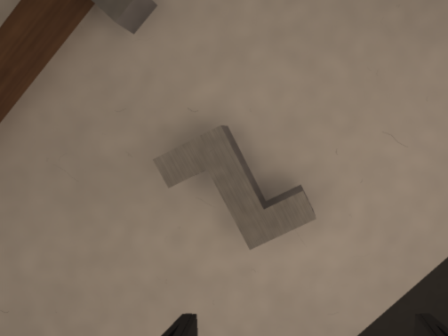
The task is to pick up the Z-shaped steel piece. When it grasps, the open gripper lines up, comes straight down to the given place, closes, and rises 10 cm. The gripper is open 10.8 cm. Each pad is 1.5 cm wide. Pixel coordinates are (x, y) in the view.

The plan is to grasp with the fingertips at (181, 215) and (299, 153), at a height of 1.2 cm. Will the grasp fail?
No
